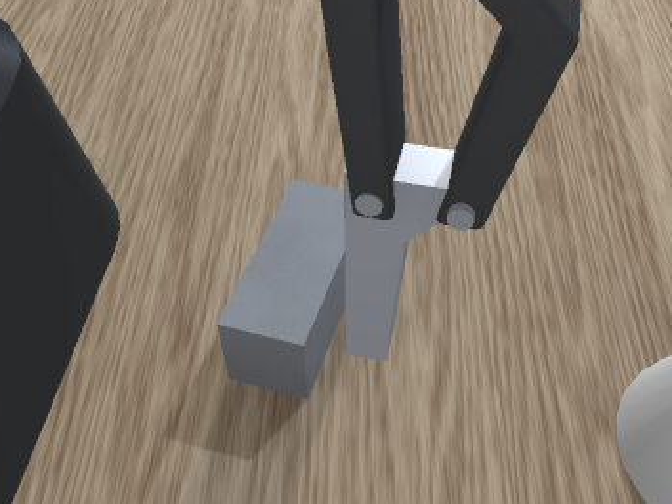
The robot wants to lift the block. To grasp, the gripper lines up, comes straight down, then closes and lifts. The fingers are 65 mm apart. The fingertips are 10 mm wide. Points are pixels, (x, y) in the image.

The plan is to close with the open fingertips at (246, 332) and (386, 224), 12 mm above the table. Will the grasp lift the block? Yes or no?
No
